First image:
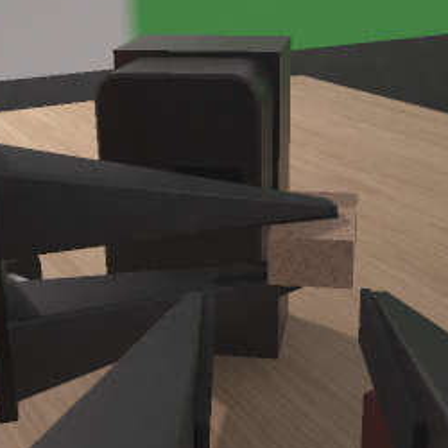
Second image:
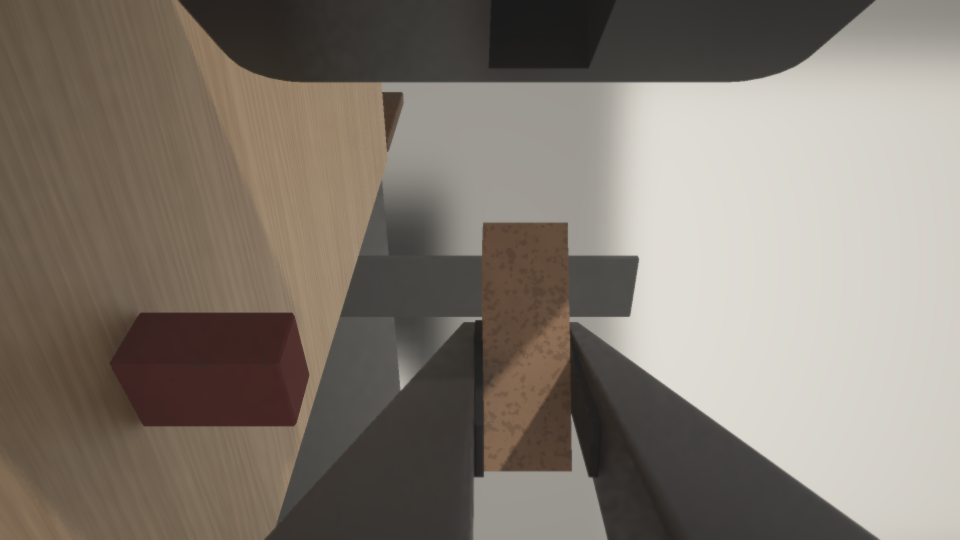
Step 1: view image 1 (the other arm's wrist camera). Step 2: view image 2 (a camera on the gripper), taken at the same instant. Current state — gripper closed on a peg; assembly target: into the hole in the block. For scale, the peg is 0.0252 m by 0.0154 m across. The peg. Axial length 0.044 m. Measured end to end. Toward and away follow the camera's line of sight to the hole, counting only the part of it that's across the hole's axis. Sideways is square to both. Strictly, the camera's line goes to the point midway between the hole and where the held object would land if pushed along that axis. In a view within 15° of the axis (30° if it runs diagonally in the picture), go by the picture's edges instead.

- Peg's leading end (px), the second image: [520, 233]
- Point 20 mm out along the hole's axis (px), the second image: [549, 169]
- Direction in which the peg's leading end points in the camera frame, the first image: [0.16, -0.34, 0.93]
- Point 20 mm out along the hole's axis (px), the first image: [197, 204]
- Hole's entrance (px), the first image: [208, 186]
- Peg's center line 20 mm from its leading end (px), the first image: [315, 234]

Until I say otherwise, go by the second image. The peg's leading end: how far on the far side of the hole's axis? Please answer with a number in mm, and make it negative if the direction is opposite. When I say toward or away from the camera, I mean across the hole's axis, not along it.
43

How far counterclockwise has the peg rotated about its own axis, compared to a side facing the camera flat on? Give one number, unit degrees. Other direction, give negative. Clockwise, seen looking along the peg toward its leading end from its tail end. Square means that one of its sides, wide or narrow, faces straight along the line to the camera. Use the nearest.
-4
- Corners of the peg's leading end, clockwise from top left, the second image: [482, 222], [567, 222], [551, 243], [482, 243]
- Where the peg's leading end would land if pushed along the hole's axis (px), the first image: [323, 193]
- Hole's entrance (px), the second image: [547, 29]

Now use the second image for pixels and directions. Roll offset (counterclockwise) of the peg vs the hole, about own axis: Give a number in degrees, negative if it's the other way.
0
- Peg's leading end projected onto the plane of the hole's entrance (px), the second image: [519, 131]
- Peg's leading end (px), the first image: [319, 213]
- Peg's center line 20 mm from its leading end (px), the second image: [521, 333]

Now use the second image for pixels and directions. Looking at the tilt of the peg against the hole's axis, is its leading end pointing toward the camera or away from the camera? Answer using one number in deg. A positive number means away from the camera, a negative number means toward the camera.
0
